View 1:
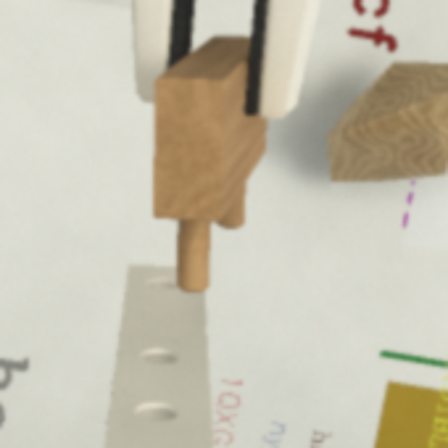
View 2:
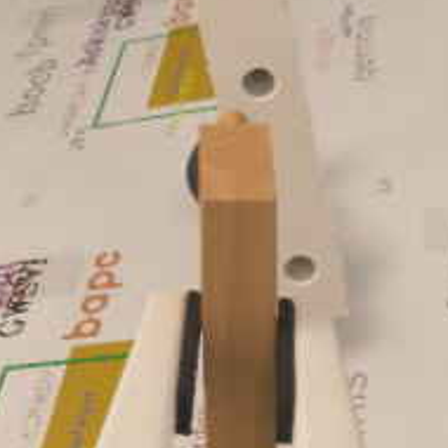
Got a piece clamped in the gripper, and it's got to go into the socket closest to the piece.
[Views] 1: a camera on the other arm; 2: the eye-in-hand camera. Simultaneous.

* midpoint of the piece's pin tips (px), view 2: (234, 223)
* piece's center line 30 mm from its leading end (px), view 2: (238, 332)

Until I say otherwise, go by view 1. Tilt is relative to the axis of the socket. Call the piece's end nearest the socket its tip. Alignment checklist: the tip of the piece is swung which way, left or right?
right

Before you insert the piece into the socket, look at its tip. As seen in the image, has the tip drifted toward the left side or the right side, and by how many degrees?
The right side, 2 degrees
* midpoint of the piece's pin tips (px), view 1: (213, 254)
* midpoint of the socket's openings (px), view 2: (280, 179)
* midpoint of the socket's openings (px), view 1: (161, 317)
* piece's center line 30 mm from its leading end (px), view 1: (217, 87)
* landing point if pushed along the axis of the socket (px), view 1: (209, 320)
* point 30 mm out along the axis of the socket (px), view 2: (286, 277)

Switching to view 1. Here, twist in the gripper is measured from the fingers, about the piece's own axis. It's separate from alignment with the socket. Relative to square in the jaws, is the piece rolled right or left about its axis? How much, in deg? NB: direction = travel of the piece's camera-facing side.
right, 3°
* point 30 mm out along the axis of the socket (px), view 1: (169, 154)
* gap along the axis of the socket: 12.1 mm
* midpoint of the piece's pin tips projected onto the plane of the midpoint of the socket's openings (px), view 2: (234, 186)

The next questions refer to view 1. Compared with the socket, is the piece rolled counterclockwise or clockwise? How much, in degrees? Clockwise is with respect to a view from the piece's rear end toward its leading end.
clockwise, 11°
